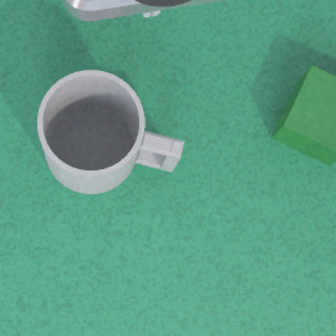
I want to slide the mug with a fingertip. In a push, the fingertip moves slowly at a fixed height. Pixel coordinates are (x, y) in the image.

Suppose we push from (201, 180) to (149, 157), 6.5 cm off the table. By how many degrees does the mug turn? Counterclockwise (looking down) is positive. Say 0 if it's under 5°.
0
